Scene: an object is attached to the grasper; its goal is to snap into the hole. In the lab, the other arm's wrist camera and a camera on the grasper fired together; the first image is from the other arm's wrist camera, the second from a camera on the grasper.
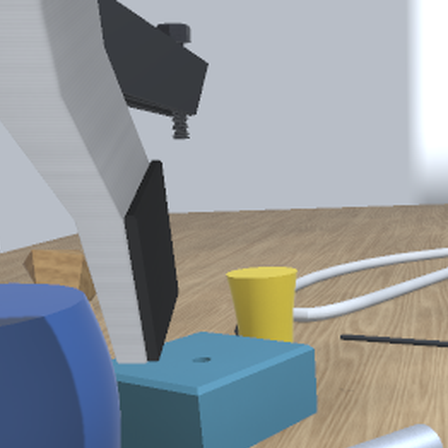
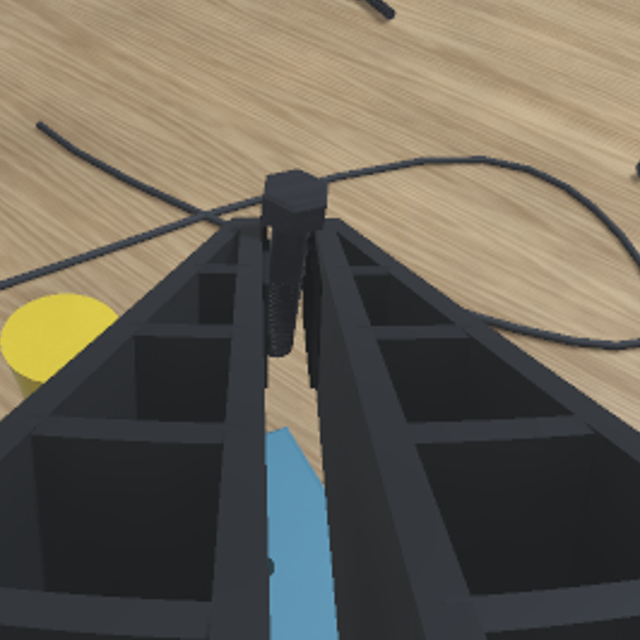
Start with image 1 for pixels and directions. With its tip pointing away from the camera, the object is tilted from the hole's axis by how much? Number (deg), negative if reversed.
3
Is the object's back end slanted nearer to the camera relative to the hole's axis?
Yes
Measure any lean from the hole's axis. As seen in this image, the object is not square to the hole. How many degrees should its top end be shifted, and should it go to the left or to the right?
2 degrees, to the left
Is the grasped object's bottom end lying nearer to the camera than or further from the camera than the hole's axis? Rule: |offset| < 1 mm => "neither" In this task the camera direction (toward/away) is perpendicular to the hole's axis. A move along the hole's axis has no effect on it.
neither
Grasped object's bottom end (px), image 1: [181, 138]
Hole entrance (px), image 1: [201, 359]
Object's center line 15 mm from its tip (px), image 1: [177, 79]
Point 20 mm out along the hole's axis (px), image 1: [195, 293]
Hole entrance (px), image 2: [259, 567]
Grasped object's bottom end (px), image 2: [275, 345]
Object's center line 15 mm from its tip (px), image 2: [285, 267]
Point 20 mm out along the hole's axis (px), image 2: [262, 511]
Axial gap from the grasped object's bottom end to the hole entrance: 63 mm
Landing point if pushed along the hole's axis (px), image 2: [262, 566]
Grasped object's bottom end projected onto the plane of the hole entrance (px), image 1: [202, 360]
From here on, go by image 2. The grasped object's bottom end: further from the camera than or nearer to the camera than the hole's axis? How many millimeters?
0 mm
